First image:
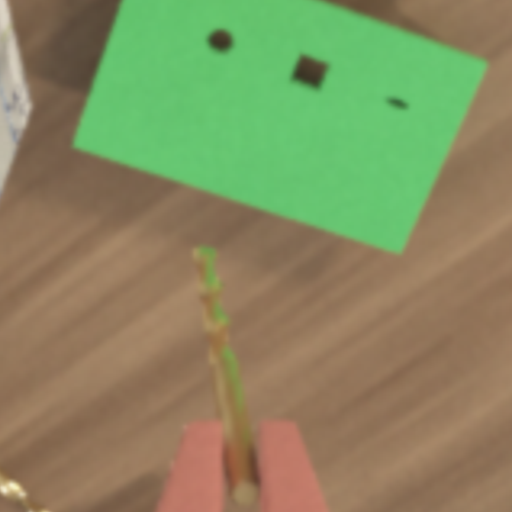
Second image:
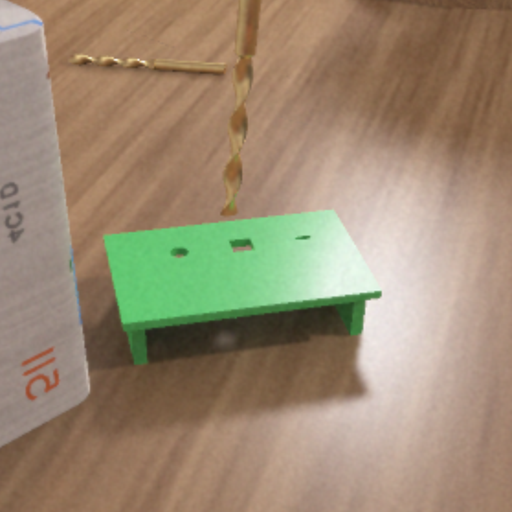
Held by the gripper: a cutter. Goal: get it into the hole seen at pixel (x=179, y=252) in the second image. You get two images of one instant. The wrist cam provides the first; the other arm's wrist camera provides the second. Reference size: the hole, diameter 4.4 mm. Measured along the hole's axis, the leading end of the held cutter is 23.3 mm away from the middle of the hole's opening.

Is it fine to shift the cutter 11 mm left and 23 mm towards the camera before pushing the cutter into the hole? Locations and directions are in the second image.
Not yet. That move goes the wrong way. Swing the cutter's back end 5.3 deg left and 2.2 deg towards the camera, pivoting on its leading end. Shift the cutter 11 mm left and 23 mm away from the camera. Then slide it straight in.
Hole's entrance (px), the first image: (220, 42)
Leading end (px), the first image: (205, 252)
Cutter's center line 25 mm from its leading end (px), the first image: (220, 340)
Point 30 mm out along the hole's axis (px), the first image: (218, 112)
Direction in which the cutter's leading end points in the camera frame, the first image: [-0.10, -0.42, 0.90]
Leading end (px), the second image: (228, 213)
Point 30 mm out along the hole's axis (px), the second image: (174, 132)
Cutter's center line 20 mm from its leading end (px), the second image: (238, 118)
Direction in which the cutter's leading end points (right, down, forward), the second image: [-0.09, 0.78, 0.62]
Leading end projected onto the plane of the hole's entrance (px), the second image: (228, 308)
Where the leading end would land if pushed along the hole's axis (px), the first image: (208, 186)

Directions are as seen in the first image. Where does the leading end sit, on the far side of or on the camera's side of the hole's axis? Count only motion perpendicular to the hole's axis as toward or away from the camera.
Far side

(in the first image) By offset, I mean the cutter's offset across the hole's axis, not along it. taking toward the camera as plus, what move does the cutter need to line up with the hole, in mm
+25 mm
